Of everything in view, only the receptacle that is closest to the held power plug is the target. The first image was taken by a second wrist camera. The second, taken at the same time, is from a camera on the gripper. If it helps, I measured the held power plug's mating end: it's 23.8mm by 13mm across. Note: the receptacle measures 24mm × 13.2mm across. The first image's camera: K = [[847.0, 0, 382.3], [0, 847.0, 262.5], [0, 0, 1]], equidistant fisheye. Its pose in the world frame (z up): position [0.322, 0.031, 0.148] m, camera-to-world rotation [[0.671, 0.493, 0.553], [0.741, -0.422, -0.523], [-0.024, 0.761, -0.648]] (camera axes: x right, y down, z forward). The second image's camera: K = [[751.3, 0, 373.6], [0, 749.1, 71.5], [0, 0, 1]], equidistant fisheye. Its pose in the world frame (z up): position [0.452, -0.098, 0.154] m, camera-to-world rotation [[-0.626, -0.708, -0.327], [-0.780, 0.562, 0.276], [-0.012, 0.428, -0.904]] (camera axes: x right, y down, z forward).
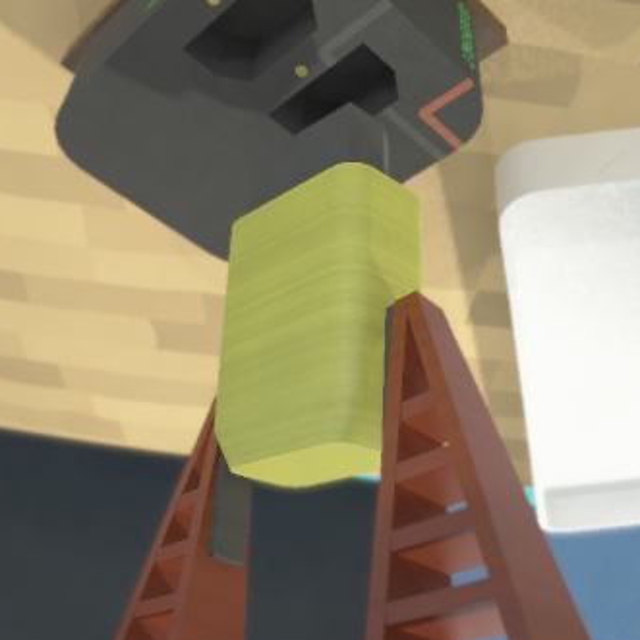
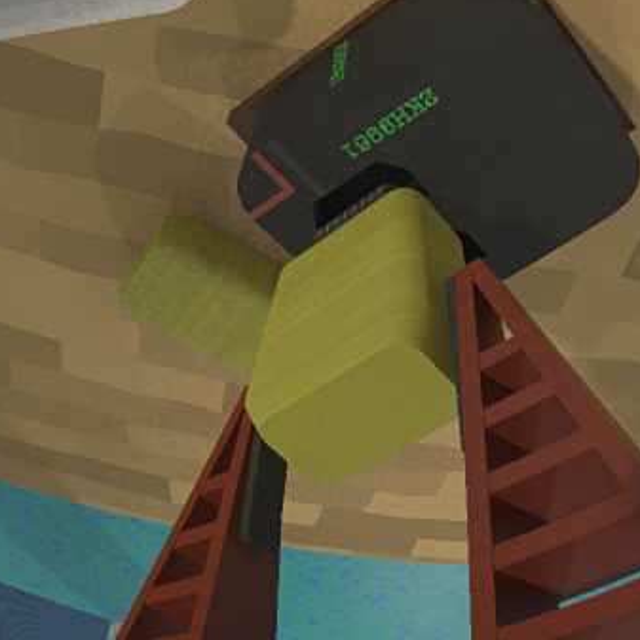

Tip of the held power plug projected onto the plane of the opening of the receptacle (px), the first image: [331, 108]
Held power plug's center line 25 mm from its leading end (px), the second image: [367, 299]

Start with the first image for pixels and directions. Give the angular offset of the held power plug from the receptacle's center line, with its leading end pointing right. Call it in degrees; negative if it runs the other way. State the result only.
-2.7

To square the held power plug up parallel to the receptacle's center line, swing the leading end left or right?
Right

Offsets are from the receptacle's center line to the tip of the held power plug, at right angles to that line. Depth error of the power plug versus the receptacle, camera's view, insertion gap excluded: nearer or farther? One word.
farther

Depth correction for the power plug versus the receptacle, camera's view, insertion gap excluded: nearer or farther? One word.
nearer

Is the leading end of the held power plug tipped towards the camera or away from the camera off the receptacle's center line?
Towards

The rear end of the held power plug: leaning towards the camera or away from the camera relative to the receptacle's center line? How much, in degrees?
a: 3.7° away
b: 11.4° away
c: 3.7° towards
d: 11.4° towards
b
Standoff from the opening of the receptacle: 11 mm
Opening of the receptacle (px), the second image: [364, 204]
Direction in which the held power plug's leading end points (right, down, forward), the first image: [0.00, -0.88, 0.48]
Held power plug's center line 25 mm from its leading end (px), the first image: [321, 279]
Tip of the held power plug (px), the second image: [371, 231]
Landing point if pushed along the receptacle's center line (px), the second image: [372, 198]
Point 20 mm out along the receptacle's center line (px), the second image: [361, 268]
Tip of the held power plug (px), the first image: [326, 149]
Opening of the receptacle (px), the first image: [339, 101]
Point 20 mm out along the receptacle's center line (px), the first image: [331, 179]

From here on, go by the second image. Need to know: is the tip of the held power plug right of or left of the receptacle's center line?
Right

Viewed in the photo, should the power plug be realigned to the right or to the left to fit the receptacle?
Left

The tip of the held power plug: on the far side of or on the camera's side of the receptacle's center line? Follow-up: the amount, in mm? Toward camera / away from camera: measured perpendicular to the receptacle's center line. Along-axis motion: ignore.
1 mm to the camera's side

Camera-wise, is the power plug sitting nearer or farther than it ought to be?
nearer
